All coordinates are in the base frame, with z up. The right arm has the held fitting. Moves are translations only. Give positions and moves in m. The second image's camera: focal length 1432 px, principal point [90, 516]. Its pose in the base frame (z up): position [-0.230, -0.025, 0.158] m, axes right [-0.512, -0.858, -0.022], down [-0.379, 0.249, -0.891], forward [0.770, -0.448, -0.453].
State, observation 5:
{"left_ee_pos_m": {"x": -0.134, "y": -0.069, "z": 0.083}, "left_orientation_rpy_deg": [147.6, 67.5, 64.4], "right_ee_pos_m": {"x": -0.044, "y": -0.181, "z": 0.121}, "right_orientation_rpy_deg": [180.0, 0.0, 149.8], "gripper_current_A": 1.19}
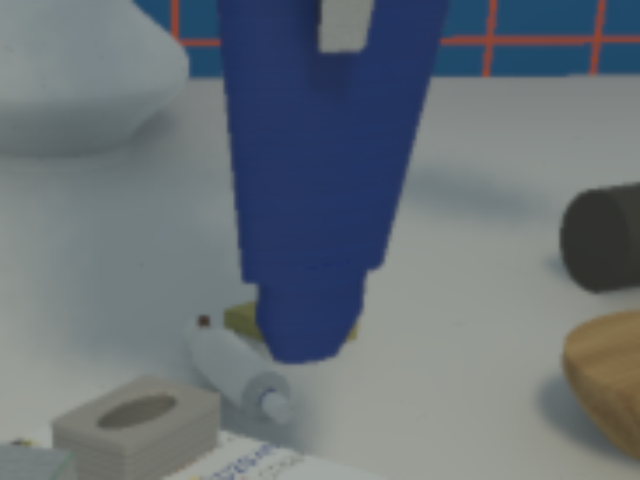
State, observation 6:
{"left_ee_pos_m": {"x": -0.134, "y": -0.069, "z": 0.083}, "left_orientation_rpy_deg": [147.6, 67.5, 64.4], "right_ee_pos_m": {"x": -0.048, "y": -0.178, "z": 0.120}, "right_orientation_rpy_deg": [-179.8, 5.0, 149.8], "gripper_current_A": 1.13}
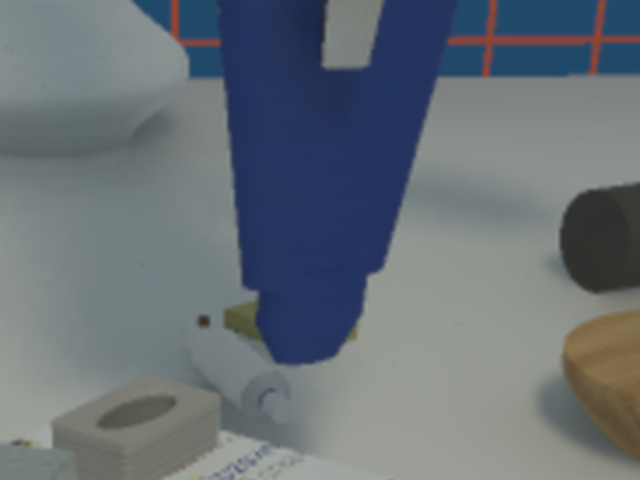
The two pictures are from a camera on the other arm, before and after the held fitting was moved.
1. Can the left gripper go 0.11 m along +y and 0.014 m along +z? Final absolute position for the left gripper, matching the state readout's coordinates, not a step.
{"x": -0.134, "y": 0.041, "z": 0.097}
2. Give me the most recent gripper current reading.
1.13 A
